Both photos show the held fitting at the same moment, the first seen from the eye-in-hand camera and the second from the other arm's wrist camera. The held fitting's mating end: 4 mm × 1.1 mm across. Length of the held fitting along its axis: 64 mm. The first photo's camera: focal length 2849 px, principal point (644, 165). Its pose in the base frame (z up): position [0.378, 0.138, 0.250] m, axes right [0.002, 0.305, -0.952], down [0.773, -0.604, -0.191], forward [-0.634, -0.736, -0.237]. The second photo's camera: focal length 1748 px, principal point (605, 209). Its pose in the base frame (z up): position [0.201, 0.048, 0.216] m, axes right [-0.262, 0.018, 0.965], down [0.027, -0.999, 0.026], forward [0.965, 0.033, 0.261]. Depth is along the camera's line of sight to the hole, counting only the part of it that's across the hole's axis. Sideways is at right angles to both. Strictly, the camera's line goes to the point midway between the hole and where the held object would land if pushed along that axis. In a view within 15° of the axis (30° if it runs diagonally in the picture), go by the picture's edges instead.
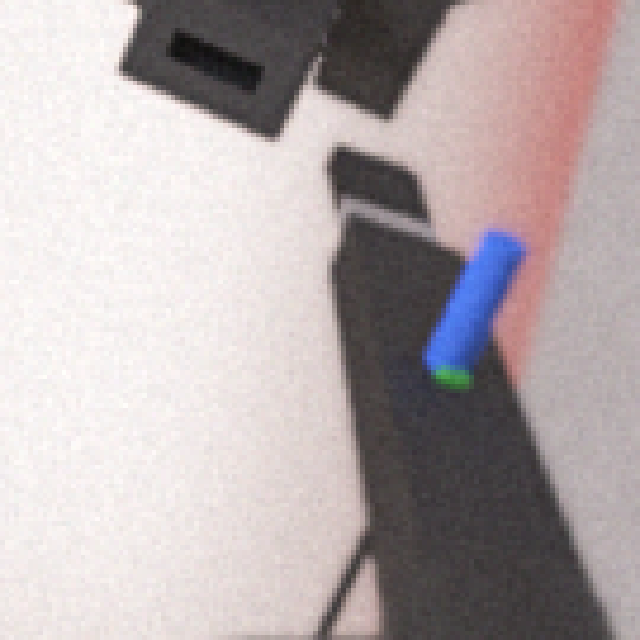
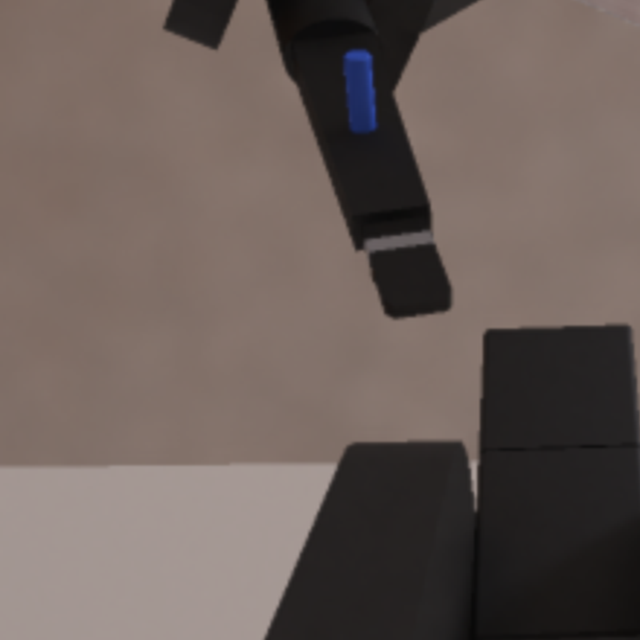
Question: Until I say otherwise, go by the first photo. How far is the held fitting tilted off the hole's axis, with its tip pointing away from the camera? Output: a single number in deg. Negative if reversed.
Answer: -1
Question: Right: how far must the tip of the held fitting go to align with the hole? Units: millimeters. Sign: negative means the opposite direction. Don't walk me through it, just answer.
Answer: -7.8
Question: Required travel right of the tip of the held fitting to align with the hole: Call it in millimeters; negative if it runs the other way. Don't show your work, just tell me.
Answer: -7.8
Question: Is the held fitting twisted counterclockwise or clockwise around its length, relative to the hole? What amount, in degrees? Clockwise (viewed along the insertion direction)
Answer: 0 degrees
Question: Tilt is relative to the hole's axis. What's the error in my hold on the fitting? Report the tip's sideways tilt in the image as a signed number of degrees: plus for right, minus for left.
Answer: -13°
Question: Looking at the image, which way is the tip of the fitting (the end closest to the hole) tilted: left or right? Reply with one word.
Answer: left
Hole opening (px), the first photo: (215, 62)
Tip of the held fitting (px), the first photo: (368, 161)
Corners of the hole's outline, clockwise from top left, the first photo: (176, 29), (265, 69), (253, 95), (164, 56)
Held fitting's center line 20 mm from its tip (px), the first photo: (426, 375)
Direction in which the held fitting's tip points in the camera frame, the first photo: [-0.19, -0.39, 0.90]
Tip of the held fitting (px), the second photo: (421, 309)
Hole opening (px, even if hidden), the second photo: (559, 361)
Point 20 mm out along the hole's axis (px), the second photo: (555, 185)
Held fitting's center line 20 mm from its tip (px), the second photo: (368, 157)
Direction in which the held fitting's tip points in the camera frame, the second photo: [0.26, 0.46, -0.85]
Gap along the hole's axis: 5.2 mm
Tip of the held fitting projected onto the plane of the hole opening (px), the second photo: (415, 361)
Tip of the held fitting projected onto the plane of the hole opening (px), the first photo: (380, 127)
